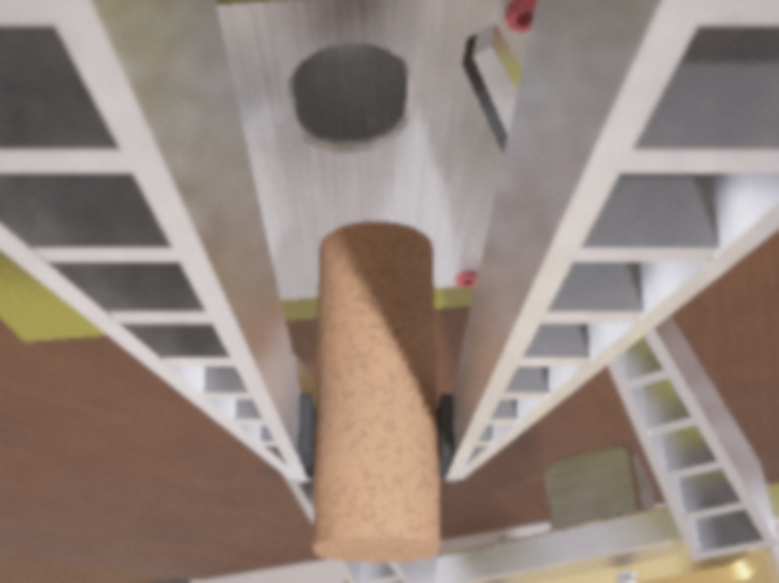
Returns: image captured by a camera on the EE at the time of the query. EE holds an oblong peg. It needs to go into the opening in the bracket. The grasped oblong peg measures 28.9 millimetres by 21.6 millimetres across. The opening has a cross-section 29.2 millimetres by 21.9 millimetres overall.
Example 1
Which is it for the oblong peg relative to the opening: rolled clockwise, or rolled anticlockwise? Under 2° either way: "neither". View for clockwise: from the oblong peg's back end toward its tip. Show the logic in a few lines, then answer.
Across its tip, its midline runs from (320, 260) to (432, 260)
Matched to the opening, that would run from (320, 260) to (432, 260)
So it's rolled about 0°
Answer: neither

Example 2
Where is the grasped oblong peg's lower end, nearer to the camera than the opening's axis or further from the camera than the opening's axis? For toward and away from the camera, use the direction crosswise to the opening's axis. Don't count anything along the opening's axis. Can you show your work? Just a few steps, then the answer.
Tip at (376, 260), opening at (351, 103)
Gap along the axis ≈ 29.5 mm
Pushed straight in, it lands at (363, 129)
Its miss has a component of 27.8 px further from the camera
Scale that way ≈ 3.33 px/mm
Offset = 27.8 / 3.33 = 8.3 mm
Answer: Further

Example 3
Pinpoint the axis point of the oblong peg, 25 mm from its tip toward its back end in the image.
(376, 382)

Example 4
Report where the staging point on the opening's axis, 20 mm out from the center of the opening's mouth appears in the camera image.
(359, 193)

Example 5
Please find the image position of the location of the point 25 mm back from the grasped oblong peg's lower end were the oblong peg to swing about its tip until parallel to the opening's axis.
(388, 382)

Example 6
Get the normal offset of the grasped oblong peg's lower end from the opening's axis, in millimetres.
8.6 mm
